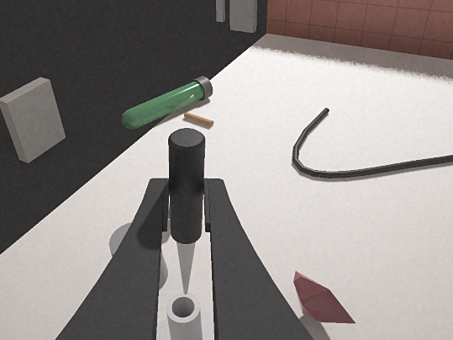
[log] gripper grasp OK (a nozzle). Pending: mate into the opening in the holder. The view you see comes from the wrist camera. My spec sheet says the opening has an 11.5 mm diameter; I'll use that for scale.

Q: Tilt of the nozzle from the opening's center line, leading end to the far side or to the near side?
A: Far side
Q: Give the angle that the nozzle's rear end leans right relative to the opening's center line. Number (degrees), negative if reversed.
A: 4
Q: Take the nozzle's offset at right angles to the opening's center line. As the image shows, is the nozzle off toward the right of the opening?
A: Yes
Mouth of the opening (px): (183, 306)
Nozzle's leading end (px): (185, 292)
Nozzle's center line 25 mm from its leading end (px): (185, 260)
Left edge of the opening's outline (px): (171, 308)
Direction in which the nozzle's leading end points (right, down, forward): [0.00, 0.81, 0.59]
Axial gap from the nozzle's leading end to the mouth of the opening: 10.5 mm
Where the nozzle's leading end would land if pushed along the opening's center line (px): (187, 305)
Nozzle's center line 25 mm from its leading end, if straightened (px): (181, 258)
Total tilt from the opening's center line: 5 deg
